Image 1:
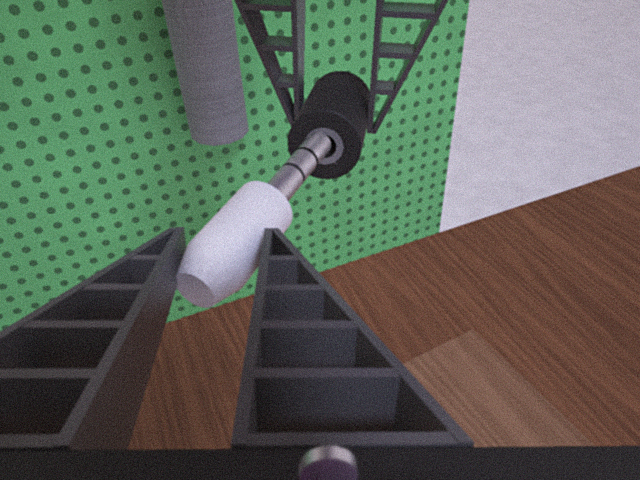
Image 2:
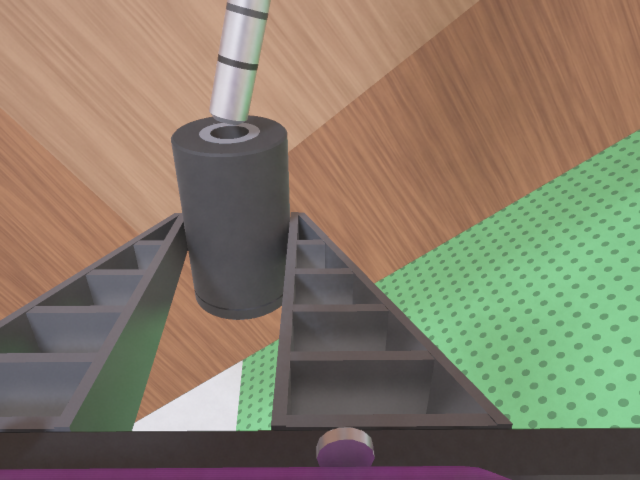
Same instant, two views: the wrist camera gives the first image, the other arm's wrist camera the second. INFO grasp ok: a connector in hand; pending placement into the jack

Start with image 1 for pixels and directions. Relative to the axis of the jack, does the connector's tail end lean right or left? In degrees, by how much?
11° left
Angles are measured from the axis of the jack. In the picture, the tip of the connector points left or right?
right
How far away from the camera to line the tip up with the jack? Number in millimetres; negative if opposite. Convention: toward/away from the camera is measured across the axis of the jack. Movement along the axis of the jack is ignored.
2.7
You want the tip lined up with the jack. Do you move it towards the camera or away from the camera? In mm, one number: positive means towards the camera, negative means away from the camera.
-2.7
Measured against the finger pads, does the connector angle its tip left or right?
right
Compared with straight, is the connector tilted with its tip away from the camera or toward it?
It's tilted with its tip toward the camera.
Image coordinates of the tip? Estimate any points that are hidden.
(321, 140)
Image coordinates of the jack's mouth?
(323, 146)
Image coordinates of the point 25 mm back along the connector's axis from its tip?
(275, 194)
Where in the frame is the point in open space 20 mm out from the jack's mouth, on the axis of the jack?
(310, 181)
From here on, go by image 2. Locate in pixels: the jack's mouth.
(229, 132)
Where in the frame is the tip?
(227, 120)
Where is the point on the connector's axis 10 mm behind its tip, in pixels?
(238, 58)
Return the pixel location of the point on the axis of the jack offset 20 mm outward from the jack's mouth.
(217, 6)
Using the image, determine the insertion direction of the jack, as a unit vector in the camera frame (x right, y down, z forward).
[0.00, 0.85, 0.53]
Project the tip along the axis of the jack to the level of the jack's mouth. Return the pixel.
(229, 138)
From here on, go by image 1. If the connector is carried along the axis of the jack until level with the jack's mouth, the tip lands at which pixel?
(323, 136)
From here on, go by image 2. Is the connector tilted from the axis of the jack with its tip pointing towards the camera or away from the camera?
towards
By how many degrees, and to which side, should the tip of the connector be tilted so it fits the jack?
15° to the right
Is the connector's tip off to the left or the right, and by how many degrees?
The left, 15°
